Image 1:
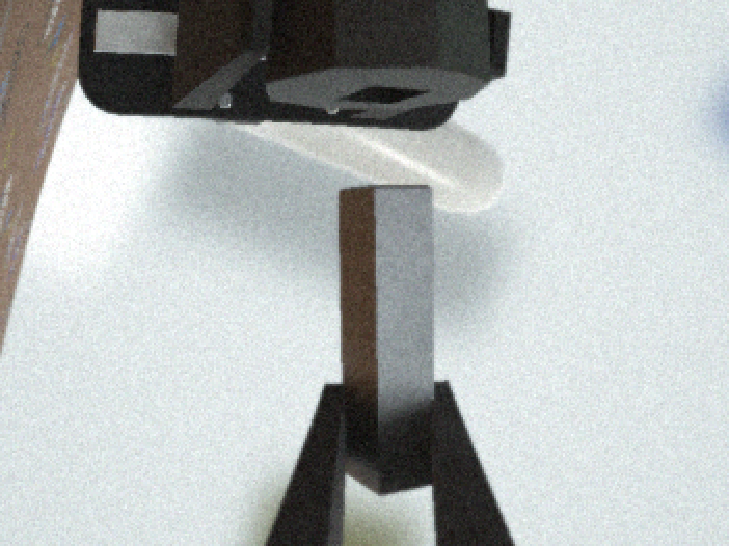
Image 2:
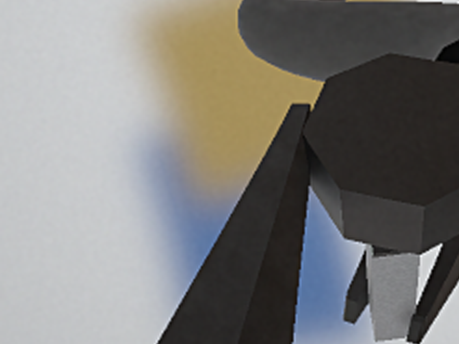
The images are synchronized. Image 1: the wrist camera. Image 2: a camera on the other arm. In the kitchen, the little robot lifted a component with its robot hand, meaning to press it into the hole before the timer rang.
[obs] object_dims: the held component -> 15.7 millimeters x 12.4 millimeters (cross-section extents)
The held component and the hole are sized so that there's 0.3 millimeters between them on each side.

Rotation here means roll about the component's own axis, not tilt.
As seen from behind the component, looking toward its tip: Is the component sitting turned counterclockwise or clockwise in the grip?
Clockwise
